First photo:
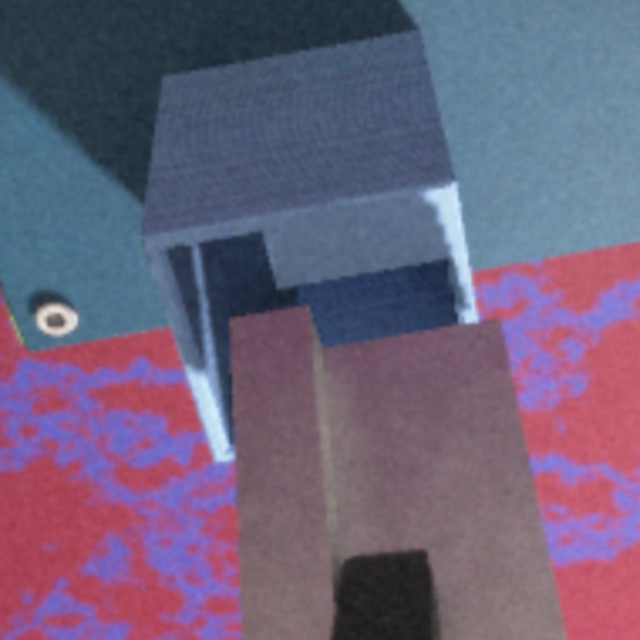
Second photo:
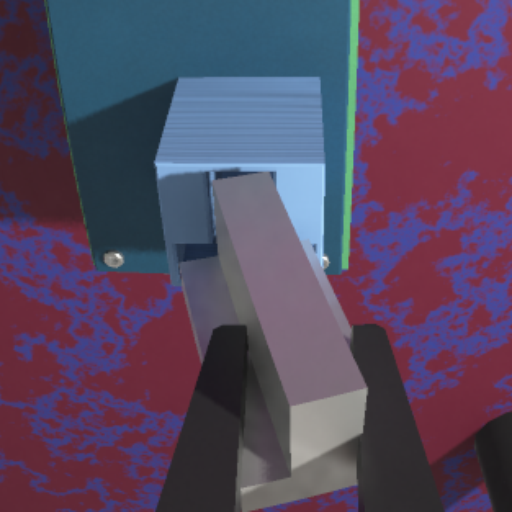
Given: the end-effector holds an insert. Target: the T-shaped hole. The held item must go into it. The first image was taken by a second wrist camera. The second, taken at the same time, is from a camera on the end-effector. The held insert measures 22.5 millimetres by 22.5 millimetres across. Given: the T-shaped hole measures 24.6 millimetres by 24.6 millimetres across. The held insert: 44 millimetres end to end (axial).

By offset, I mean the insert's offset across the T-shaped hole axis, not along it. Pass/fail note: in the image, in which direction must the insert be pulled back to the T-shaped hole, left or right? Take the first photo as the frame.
Left
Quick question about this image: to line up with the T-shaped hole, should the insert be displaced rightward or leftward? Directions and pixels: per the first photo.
It should be displaced leftward.
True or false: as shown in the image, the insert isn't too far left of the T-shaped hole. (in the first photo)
True
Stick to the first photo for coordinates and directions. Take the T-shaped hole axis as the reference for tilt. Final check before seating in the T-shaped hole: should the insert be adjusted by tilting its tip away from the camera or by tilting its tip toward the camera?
It should be adjusted by tilting its tip 16° away from the camera.
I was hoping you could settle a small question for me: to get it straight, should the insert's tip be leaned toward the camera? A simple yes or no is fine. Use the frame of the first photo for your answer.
No
